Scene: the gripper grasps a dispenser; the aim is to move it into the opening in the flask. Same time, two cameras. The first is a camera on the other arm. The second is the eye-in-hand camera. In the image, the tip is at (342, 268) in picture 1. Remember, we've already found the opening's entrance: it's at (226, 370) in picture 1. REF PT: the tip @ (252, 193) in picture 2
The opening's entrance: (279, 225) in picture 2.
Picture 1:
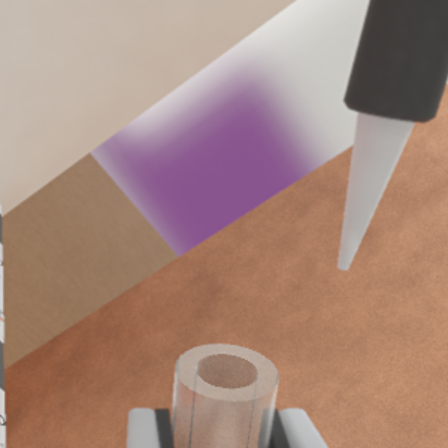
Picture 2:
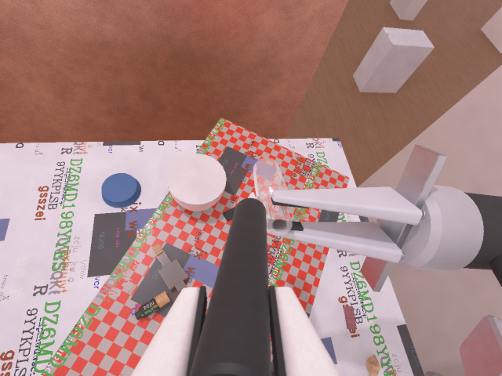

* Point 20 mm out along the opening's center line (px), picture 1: (240, 250)
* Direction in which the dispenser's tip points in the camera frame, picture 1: [-0.14, 0.91, 0.40]

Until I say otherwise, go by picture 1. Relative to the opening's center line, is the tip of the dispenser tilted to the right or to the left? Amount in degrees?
Left, 5°

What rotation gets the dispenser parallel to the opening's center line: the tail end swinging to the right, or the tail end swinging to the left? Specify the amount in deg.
Left, 5°

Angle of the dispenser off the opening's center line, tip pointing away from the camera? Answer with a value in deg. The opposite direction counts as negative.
-8

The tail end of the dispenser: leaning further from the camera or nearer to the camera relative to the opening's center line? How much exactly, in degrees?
Further, 8°
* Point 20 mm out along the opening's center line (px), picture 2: (284, 245)
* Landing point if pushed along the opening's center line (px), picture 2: (252, 187)
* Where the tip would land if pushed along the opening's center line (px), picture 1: (335, 305)
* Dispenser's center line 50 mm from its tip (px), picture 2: (247, 237)

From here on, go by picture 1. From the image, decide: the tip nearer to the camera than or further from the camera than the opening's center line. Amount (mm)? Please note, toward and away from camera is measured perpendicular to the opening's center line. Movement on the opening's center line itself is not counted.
Further, 26.9 mm

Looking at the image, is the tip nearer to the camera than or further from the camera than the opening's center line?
Further
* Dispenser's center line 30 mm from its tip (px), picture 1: (394, 90)

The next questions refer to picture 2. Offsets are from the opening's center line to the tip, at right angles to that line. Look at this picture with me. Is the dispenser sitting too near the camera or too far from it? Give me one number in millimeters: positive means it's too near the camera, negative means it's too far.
+28.5 mm

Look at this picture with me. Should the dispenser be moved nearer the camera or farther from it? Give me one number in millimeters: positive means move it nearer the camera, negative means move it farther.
-28.5 mm
